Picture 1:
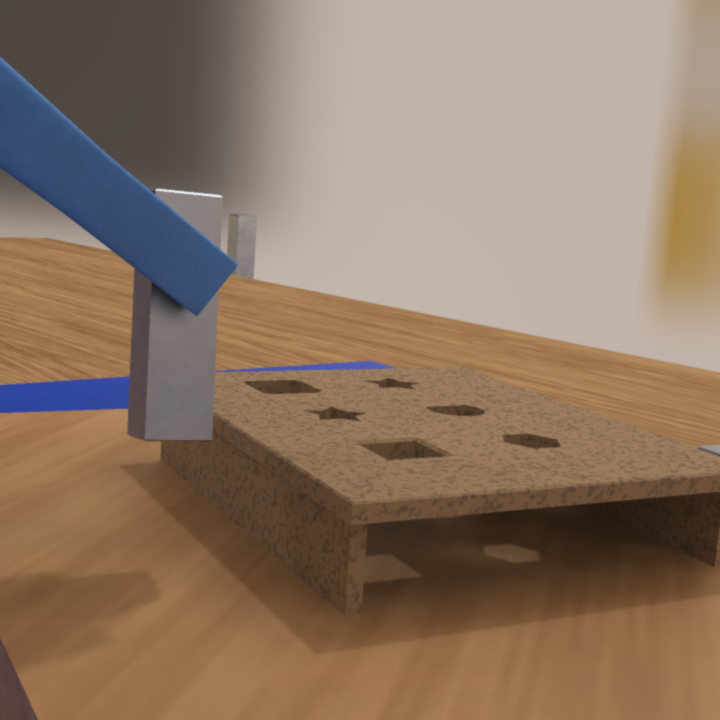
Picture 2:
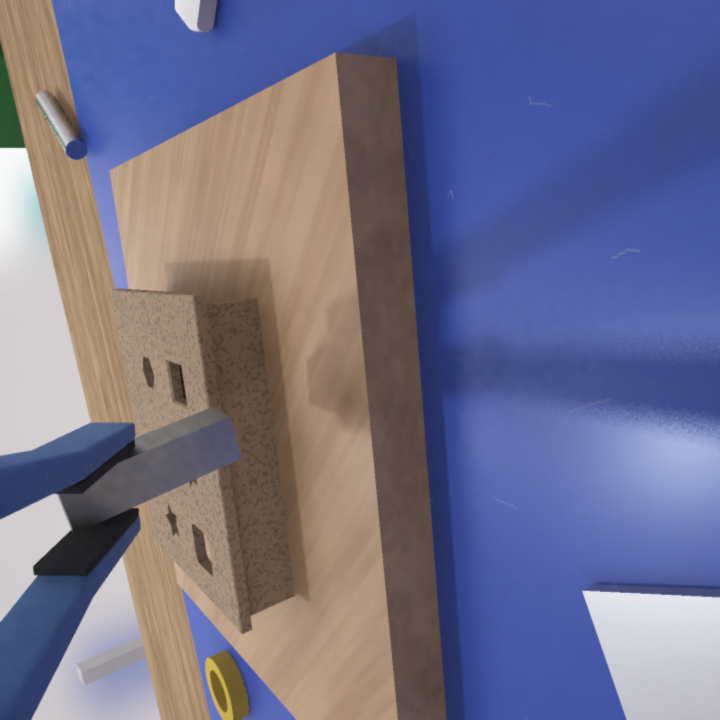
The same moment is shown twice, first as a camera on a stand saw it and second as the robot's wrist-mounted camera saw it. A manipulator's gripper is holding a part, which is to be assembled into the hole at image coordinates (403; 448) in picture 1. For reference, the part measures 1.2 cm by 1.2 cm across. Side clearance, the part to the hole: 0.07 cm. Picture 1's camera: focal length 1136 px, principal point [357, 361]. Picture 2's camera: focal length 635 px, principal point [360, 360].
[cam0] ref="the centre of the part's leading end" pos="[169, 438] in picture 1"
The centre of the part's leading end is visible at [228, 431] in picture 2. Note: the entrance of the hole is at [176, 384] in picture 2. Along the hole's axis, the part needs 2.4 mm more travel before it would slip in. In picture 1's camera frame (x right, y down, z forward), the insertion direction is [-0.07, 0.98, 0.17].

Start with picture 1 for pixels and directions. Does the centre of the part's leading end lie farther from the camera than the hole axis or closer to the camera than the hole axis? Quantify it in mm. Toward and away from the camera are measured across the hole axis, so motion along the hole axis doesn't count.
closer, 13.2 mm

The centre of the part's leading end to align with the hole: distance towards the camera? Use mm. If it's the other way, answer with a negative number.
-13.2

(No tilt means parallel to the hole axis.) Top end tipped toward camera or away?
away

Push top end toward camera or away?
toward

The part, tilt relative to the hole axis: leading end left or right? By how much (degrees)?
right, 1°
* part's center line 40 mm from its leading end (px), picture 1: [178, 213]
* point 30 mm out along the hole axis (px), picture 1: [415, 292]
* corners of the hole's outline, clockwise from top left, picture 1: [355, 441], [415, 438], [451, 455], [389, 459]
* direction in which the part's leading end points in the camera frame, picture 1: [-0.04, 1.00, 0.00]
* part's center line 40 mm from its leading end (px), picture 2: [73, 497]
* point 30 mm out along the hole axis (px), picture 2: [78, 405]
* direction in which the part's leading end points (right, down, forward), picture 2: [0.82, -0.34, 0.47]
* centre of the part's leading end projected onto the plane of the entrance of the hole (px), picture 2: [236, 429]
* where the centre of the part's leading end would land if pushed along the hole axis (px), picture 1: [168, 452]
